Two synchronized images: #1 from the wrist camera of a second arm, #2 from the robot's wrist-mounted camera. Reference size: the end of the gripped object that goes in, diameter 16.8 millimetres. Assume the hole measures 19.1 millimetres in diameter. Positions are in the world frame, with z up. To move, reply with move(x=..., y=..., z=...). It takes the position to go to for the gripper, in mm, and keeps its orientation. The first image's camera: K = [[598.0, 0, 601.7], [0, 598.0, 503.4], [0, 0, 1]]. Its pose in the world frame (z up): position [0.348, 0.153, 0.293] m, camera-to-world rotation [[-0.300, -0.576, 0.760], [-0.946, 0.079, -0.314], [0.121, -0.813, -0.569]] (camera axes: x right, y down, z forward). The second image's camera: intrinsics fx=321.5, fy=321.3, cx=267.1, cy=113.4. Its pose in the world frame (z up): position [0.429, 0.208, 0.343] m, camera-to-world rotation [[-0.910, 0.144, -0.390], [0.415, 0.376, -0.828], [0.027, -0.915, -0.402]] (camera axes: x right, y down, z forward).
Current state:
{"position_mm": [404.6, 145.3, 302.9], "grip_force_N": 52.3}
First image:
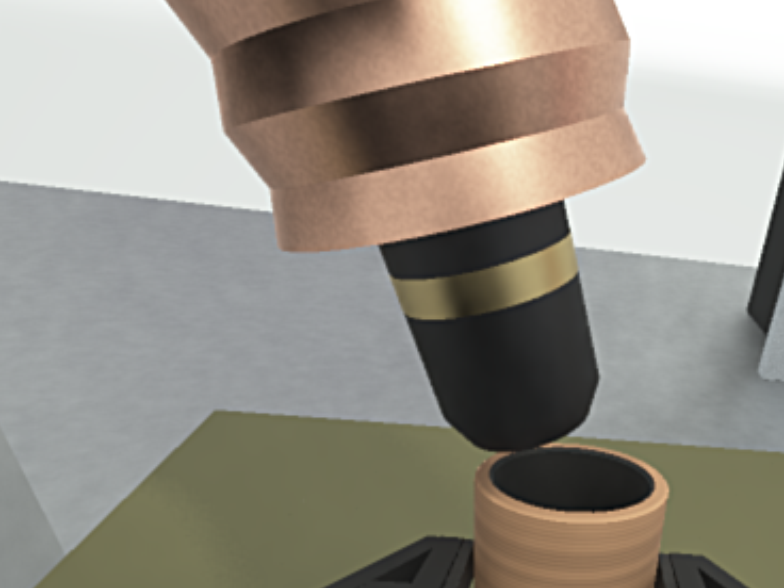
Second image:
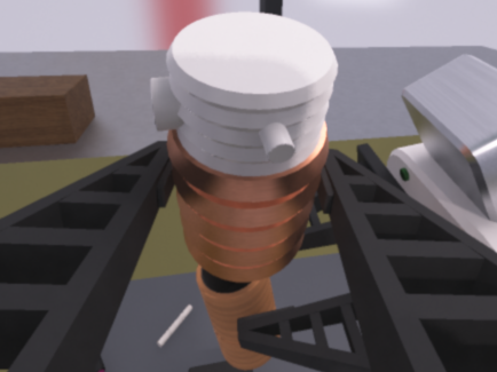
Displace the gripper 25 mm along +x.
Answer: move(x=429.6, y=145.3, z=302.9)
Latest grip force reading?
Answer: 52.3 N
